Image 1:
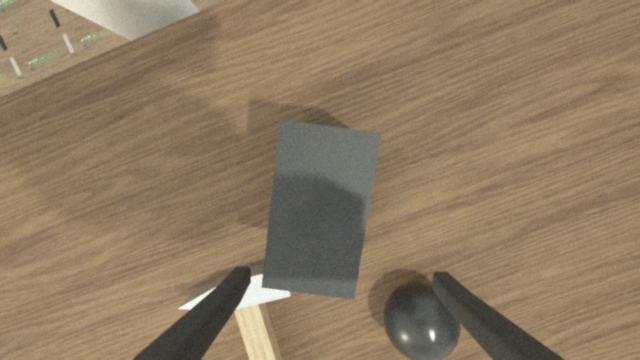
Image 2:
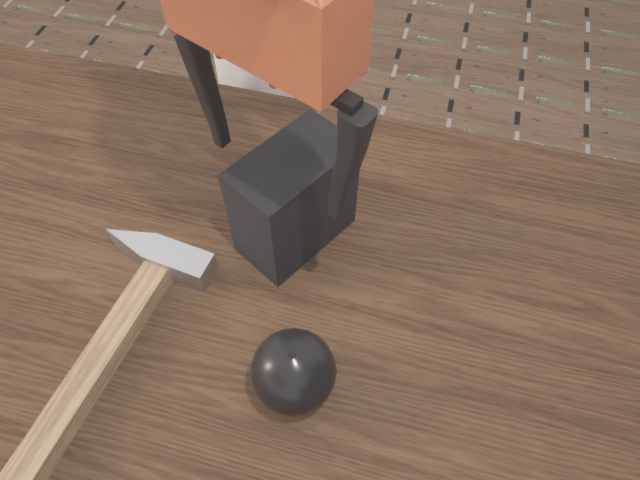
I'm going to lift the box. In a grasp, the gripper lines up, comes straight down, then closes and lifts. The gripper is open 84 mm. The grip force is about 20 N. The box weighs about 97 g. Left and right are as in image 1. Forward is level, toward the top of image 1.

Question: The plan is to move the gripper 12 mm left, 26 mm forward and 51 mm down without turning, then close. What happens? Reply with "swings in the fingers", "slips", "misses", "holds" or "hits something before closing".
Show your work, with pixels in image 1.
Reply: Open fingertips: [250, 199] and [385, 202]
Their height above the table: 55 mm
Way in: clear.
The fingers overlap it by 36 mm from their tips.
Width at the pads: 49 mm
Once gripped, the pads press on it about 5° from head-on.
Weight: about 97 g
Center of mass: [319, 196], 2 mm horizontally from the middle of where it's gripped
The pads can hold that.
Answer: holds
